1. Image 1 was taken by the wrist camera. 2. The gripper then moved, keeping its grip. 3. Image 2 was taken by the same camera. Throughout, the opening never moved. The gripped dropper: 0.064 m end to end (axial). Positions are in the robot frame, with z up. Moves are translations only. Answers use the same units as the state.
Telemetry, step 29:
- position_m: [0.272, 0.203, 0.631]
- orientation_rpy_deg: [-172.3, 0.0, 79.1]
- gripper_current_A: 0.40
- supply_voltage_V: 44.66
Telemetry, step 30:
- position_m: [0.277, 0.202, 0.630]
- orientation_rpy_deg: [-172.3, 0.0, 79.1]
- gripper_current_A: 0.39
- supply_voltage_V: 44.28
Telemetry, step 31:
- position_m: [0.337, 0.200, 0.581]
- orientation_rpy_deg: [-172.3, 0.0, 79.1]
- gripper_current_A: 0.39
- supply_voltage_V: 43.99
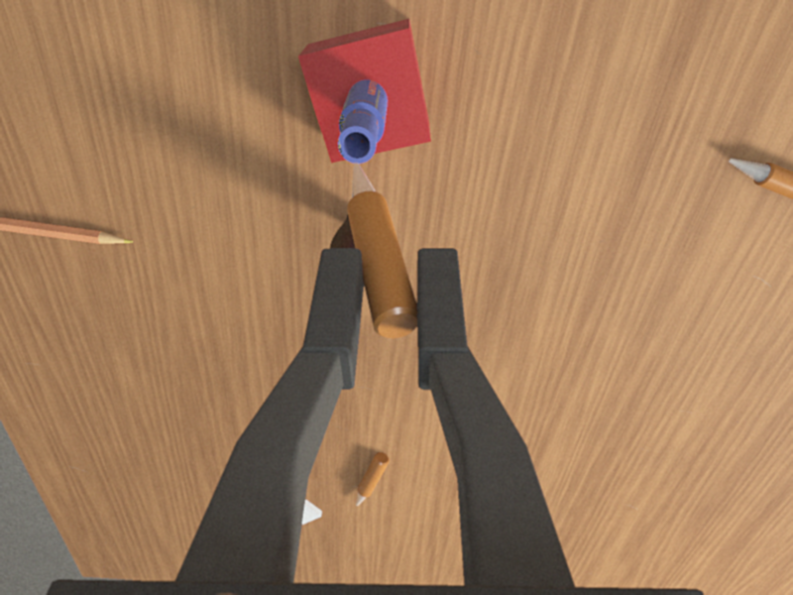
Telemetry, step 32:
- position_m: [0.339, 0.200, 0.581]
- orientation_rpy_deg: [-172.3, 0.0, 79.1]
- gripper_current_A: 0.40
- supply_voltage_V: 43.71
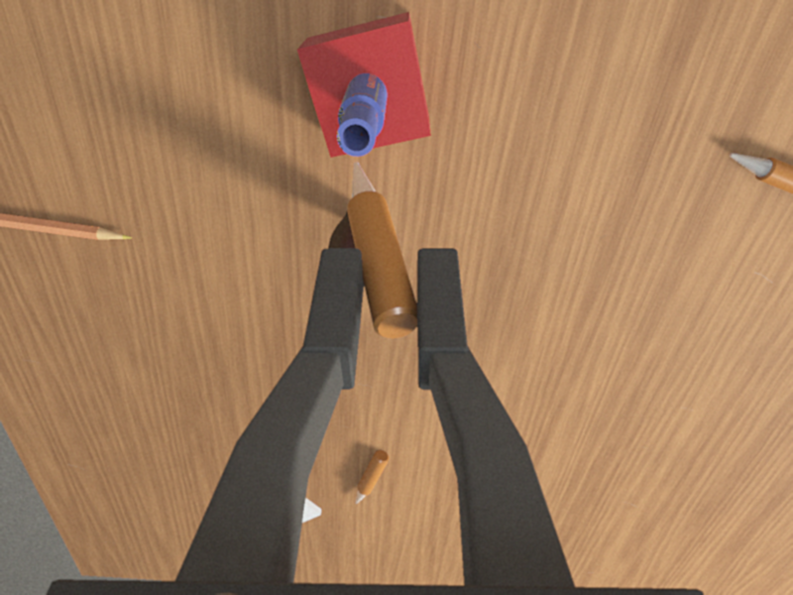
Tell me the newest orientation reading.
[-172.3, 0.0, 79.1]
